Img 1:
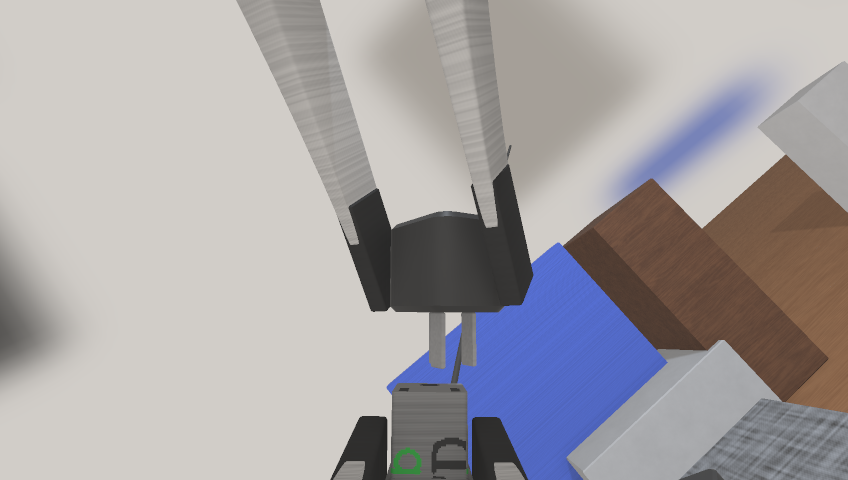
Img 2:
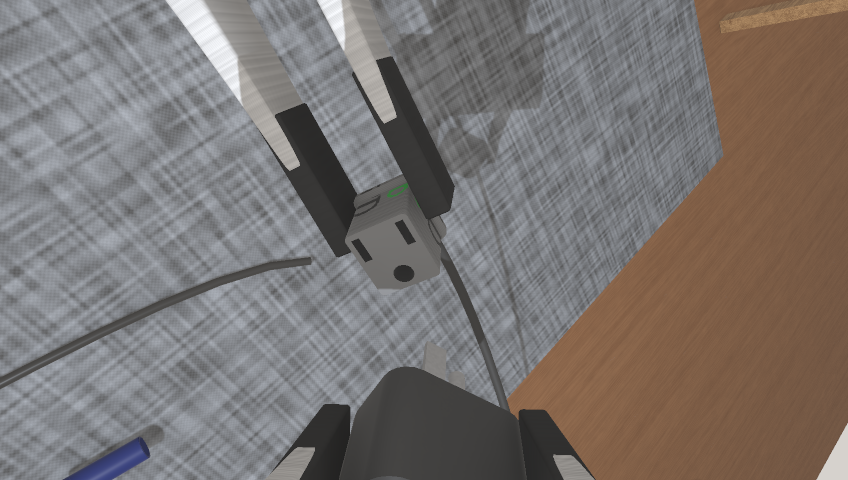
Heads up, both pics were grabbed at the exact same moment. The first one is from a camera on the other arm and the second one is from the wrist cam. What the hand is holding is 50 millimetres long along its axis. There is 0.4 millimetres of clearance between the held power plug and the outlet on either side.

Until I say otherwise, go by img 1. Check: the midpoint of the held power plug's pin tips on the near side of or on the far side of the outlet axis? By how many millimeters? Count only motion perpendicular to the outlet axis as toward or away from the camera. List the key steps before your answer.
Img 1: tip at [445, 365], outlet at [429, 387]
Img 2: tip at [439, 367], outlet at [393, 256]
Let g be the gap along the axis, d the offset away from img 1's camera, and s the offset to the right in img 1
s ≈ 4.5 mm
In img 1 it looks 7.3 mm out along the axis: 0.99 g + 0.11 d = 7.3
In img 2 it looks 19.6 mm across the axis (right is positive): 0.6 d - 0.8 s = 19.6
Solving: g = 3.1 mm, d = 38.7 mm
So: 38.7 mm to the far side

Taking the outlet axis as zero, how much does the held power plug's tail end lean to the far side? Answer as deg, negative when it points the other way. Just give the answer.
-3

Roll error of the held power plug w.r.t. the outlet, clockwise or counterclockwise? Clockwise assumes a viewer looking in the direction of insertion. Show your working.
Across its tip, its midline runs from [427, 366] to [461, 363]
Matched to the outlet, that would run from [424, 365] to [465, 365]
So it's rolled about 33° counterclockwise
So: Counterclockwise

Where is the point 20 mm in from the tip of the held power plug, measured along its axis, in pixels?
[444, 306]

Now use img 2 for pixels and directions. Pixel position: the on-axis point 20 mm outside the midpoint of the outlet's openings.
[383, 307]

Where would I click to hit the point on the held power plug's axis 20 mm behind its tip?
[436, 424]

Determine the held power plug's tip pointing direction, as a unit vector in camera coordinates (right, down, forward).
[0.08, -0.49, 0.87]

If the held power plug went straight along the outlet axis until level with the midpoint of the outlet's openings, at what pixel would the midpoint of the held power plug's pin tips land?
[439, 359]

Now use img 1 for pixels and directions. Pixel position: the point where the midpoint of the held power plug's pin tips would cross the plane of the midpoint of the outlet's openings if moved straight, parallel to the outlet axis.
[445, 374]

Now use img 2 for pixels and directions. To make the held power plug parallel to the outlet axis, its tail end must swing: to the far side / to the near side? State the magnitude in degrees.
3° to the far side

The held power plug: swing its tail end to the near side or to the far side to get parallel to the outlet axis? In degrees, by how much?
3° to the far side
